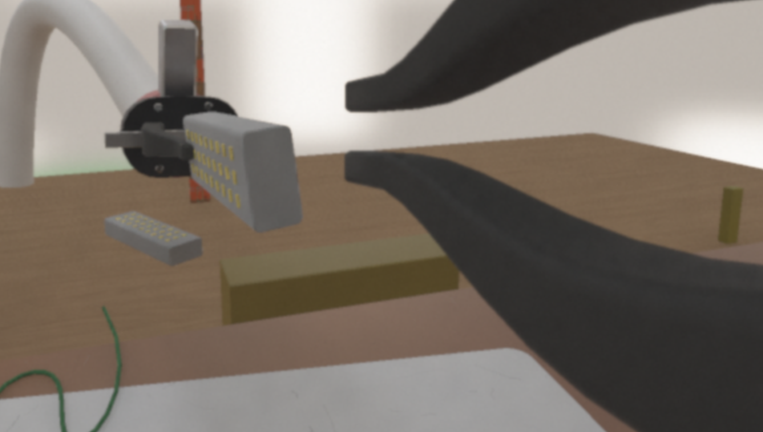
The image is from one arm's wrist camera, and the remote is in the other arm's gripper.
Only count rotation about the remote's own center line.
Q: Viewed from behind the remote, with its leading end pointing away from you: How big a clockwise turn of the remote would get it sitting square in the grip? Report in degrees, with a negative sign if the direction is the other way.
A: -7
